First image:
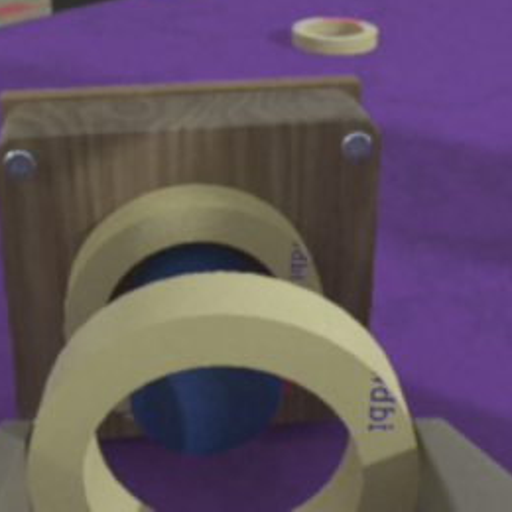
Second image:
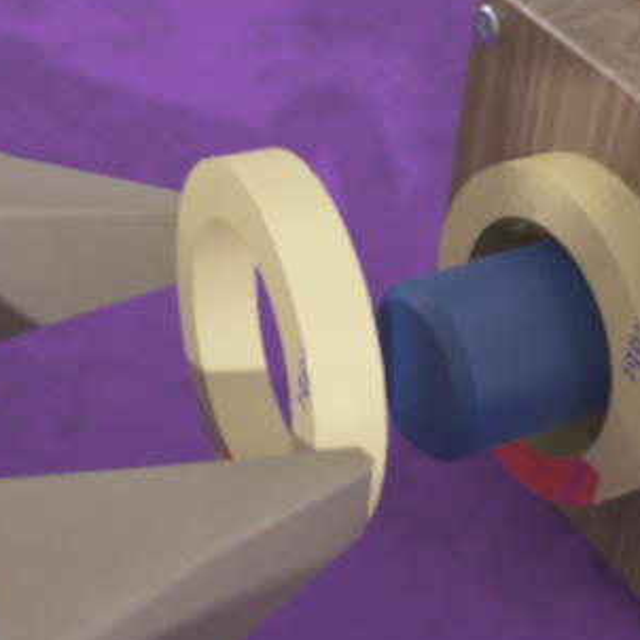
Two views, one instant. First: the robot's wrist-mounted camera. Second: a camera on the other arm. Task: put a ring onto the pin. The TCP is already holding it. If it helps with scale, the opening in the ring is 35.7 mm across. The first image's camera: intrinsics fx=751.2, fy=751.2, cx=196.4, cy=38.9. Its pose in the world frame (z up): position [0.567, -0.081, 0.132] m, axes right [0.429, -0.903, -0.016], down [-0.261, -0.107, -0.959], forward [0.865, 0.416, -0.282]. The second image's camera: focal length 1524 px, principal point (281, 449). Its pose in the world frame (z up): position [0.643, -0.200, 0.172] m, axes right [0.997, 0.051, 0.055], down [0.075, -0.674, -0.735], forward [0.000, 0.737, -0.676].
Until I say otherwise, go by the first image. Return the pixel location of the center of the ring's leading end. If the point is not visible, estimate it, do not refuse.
(221, 427)

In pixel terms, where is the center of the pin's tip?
(207, 401)

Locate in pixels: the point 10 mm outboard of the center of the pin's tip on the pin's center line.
(214, 450)

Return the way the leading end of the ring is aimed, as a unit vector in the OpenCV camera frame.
[0.02, -0.28, 0.96]

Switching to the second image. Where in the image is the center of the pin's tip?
(411, 376)

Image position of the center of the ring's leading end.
(304, 345)

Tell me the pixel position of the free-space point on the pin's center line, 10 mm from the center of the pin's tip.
(348, 396)

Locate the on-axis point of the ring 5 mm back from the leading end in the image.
(268, 352)

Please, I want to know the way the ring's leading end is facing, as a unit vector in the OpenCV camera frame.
[0.93, -0.21, 0.30]

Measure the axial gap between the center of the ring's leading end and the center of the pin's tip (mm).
17.7 mm

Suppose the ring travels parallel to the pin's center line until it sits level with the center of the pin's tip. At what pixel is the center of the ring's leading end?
(422, 311)

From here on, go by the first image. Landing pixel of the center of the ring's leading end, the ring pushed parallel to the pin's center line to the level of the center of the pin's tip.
(208, 343)

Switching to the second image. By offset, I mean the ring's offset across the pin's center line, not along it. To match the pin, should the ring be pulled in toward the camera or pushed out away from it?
Pushed out

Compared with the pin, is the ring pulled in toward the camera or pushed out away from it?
Pulled in

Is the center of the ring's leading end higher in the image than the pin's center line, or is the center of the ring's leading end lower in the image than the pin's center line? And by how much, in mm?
higher, 8.0 mm

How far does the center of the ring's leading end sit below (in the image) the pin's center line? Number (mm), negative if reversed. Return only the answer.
-8.0

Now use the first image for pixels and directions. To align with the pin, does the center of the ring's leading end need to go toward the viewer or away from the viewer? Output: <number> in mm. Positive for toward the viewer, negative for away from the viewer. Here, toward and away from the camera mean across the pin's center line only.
-11.4

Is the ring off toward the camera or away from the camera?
toward the camera

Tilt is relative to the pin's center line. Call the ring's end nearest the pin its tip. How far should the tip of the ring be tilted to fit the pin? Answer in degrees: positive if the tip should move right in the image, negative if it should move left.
-6°
